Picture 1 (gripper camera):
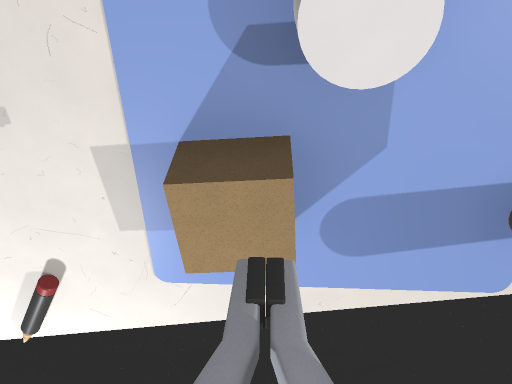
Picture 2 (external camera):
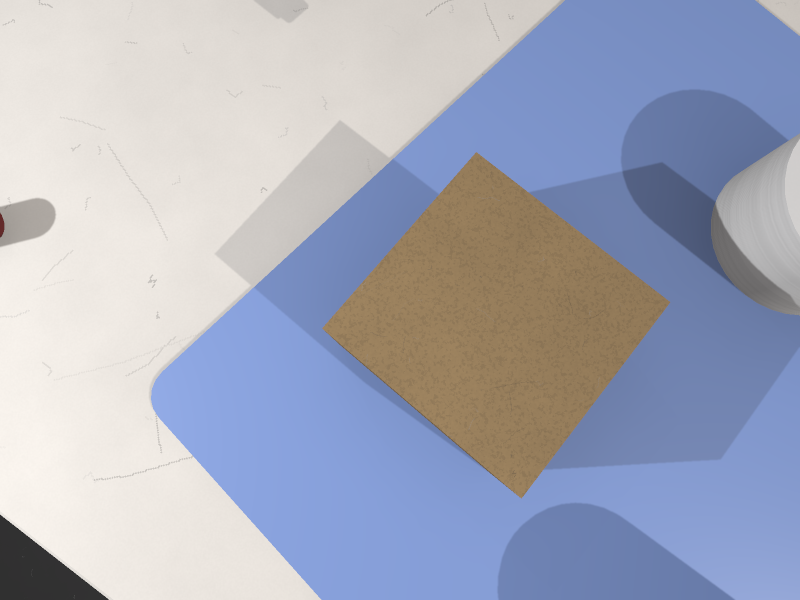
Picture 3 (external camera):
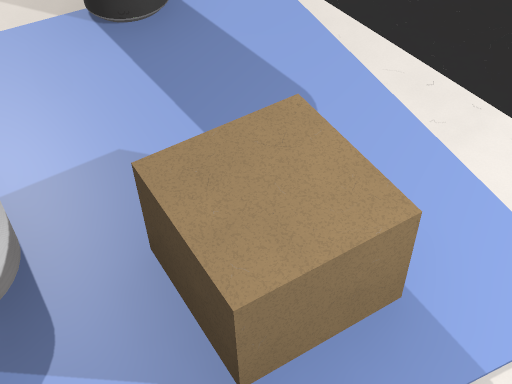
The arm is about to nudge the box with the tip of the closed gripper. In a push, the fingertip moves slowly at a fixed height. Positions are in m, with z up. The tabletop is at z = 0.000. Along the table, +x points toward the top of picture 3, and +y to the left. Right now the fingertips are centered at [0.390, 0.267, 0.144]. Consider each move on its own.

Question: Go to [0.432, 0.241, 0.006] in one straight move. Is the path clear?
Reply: No

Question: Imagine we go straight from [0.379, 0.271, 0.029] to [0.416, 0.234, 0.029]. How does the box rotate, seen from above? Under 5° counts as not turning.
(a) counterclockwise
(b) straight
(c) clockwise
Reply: c

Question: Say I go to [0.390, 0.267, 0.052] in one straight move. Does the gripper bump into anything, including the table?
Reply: No.

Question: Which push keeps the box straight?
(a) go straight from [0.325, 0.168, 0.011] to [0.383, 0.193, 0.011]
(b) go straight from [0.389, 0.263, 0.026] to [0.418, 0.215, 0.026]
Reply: (a)

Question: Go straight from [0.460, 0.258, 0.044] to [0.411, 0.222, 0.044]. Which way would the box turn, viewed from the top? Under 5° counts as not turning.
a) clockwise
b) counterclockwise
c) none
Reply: b

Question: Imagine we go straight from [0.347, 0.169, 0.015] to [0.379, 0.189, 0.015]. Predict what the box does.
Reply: It slides along with almost no turn.
